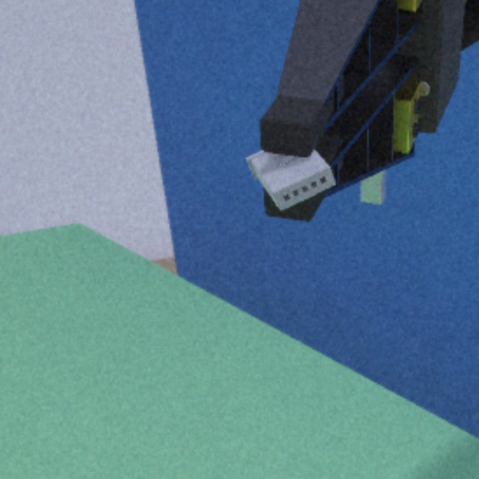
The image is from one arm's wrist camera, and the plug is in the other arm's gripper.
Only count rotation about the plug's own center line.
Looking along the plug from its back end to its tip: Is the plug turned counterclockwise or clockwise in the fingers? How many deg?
19° clockwise
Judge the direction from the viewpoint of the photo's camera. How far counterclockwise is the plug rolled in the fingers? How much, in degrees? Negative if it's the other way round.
19
